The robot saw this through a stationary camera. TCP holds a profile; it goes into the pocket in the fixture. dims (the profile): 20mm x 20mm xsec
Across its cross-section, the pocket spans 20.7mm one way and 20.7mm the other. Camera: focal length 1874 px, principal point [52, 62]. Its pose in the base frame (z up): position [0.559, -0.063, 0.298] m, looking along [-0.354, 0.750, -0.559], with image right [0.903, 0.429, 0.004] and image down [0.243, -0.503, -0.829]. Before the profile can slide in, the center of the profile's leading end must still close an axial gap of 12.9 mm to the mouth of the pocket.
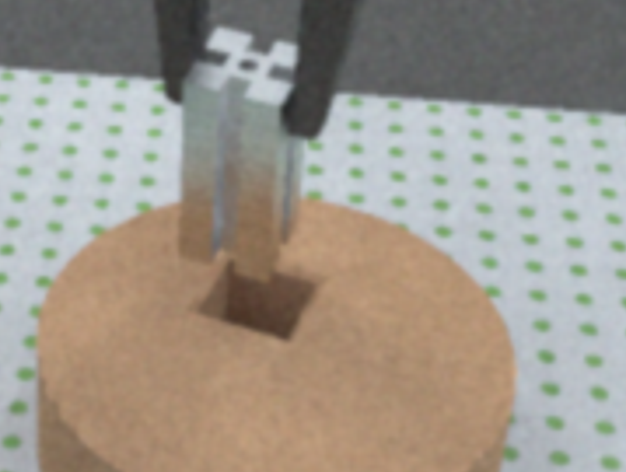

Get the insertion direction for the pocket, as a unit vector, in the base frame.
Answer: [0.00, 0.00, -1.00]
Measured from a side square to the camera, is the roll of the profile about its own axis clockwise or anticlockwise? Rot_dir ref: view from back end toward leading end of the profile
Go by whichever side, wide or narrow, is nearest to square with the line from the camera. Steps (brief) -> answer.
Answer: Across its leading end, its midline runs from [194, 228] to [283, 252]
Square to the camera, that would run from [191, 237] to [285, 243]
So it's rolled about 17° clockwise
Answer: clockwise
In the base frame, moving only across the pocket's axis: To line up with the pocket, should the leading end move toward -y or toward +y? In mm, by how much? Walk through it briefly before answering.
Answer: Move to the right ≈ 5.1 mm, along [0.95, 0.30, 0.00]
Move away from the viewer ≈ -1.6 mm, along [-0.30, 0.95, 0.00]
y: 5.1 × 0.3 + -1.6 × 0.95 = 0.0 mm
Answer: 0.0 mm
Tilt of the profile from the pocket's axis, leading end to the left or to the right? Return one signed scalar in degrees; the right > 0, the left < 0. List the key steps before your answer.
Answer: Leading end at [238, 240]
30 mm back along its center line: [244, 130]
If it were straight, that would be at [247, 126]
The difference has a component of 2.3 px to the left
At about 4.92 px/mm, that's 2.3 / 4.92 = 0.5 mm
Its back end leans asin(0.5 / 30) = 1° that way, so its leading end points to the right
Answer: +1
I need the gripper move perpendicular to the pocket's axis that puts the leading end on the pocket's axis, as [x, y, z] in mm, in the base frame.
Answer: [5.3, 0.0, 0.0]
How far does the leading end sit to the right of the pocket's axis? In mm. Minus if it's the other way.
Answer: -5.1
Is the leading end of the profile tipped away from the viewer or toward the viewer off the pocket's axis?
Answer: away
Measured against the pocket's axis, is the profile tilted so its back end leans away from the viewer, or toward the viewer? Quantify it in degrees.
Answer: 2 degrees toward
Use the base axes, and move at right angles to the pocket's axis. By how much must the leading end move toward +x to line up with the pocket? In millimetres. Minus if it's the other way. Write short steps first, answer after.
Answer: Move to the right ≈ 5.1 mm, along [0.95, 0.30, 0.00]
Move away from the viewer ≈ -1.6 mm, along [-0.30, 0.95, 0.00]
x: 5.1 × 0.95 + -1.6 × -0.3 = 5.3 mm
Answer: +5.3
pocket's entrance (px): [258, 293]
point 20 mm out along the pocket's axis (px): [264, 221]
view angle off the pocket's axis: 49 degrees
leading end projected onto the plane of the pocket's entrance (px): [235, 286]
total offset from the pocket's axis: 5.3 mm
